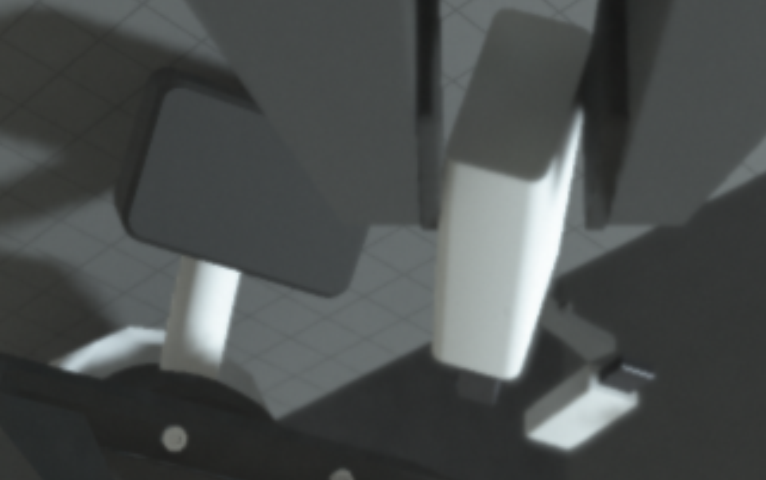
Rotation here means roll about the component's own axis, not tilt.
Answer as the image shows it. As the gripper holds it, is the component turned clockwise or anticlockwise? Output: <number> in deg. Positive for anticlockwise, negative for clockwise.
-16
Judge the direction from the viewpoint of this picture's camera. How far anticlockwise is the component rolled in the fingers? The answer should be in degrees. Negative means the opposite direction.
-16
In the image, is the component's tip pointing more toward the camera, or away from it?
away
